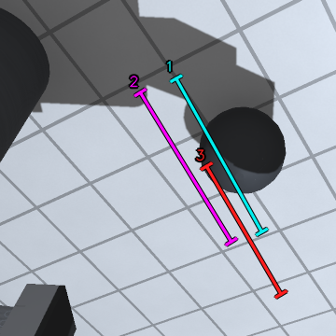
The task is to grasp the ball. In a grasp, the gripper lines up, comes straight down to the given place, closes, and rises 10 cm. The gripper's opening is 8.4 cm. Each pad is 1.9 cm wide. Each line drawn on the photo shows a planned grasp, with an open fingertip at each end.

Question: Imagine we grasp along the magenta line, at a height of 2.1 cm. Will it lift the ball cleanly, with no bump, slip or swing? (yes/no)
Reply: no
